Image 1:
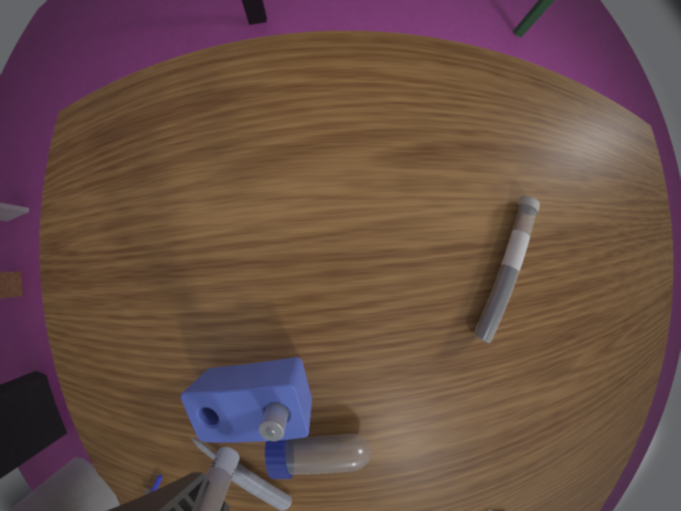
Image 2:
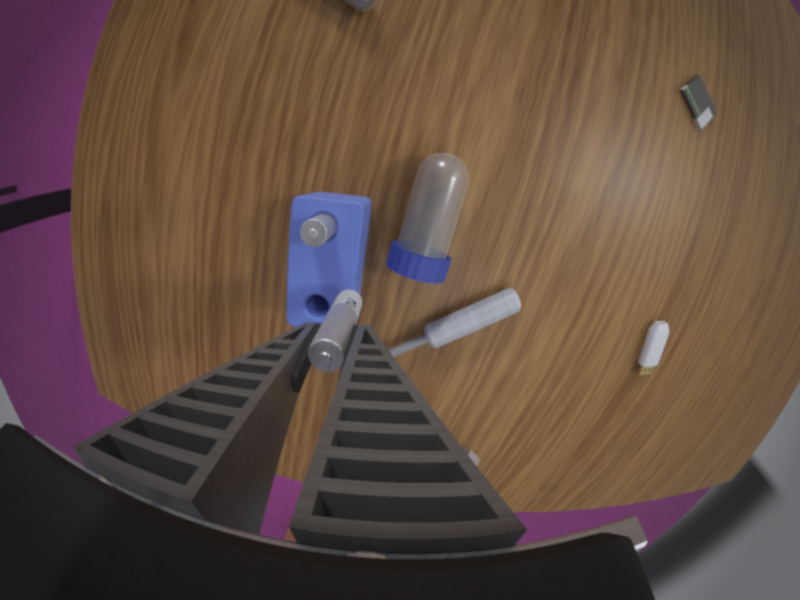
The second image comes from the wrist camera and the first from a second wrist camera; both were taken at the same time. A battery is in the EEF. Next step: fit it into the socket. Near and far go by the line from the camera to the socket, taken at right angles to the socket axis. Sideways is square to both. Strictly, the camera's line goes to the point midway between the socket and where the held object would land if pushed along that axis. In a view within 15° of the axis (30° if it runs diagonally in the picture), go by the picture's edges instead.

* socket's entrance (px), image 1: (207, 417)
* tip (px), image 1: (228, 454)
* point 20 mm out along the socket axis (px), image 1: (191, 440)
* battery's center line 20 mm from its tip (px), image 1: (216, 482)
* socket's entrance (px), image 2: (316, 307)
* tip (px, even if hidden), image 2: (349, 301)
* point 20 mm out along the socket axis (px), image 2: (304, 327)
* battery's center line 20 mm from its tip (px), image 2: (340, 321)
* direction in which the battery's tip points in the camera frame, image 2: [0.03, -0.34, 0.94]
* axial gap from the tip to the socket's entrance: 10.4 mm
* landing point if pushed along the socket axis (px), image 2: (353, 292)
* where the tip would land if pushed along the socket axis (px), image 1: (234, 442)
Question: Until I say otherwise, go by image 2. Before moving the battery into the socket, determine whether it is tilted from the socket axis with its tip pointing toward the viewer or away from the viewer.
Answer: away
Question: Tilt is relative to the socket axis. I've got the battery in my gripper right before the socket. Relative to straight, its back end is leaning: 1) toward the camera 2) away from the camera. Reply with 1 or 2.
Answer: 1
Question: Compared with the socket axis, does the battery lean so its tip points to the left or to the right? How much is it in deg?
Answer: 1° right
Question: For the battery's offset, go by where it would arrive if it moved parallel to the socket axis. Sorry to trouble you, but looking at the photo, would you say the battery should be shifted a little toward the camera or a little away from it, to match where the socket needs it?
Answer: away
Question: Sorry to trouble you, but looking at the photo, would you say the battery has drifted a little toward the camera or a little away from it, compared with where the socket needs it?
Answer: toward
